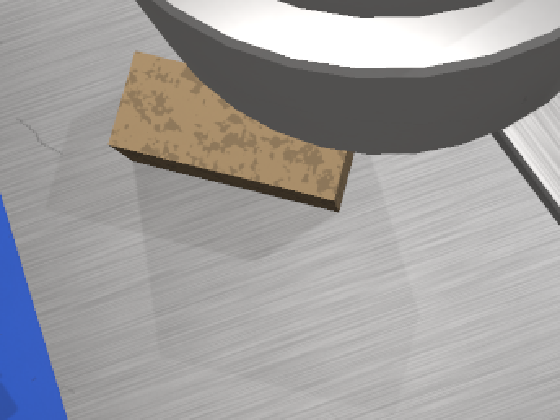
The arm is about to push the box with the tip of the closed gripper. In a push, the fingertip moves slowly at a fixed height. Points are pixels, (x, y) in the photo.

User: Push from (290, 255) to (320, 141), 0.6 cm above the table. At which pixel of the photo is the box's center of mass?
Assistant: (240, 134)

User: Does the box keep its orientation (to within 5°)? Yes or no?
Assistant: No
